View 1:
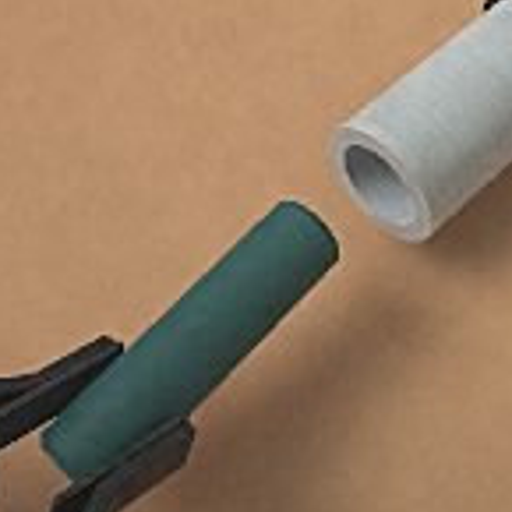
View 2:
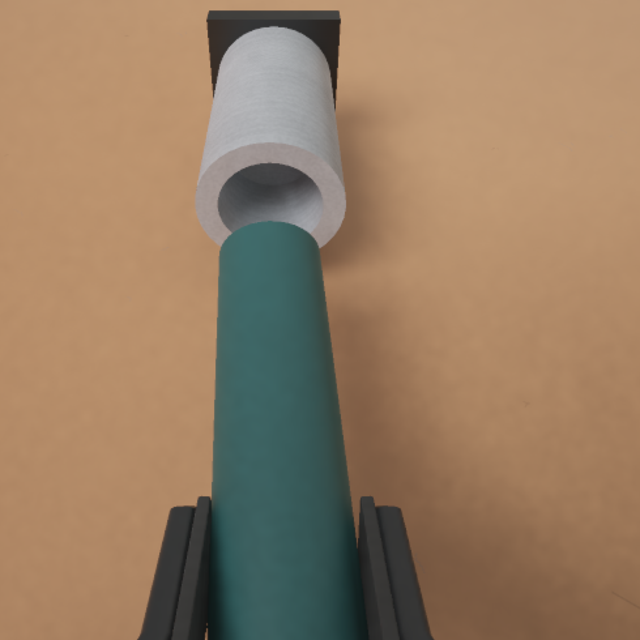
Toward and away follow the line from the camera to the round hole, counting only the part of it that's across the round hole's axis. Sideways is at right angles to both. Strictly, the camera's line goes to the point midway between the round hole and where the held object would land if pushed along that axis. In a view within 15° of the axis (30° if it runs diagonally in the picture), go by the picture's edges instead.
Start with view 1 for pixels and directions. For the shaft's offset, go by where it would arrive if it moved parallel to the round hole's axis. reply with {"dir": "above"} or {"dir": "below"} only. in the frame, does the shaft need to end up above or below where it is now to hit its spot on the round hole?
{"dir": "below"}
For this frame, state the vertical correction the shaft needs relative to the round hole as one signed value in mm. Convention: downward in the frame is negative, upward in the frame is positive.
-2 mm
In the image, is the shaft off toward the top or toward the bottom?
Top
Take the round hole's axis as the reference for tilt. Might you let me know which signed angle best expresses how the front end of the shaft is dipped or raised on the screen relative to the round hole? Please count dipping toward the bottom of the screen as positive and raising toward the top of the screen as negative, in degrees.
-5°
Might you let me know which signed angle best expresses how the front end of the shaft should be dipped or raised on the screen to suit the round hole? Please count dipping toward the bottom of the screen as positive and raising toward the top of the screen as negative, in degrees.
+5°
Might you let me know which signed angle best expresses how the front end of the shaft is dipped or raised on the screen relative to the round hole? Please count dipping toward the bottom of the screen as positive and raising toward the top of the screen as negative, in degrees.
-5°
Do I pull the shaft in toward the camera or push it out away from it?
Push it out away from the camera, 7 mm.
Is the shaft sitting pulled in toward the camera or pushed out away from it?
Pulled in toward the camera, 7 mm.
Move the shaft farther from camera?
Yes
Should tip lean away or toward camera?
away
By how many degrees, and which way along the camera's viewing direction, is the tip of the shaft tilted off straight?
3° toward the camera
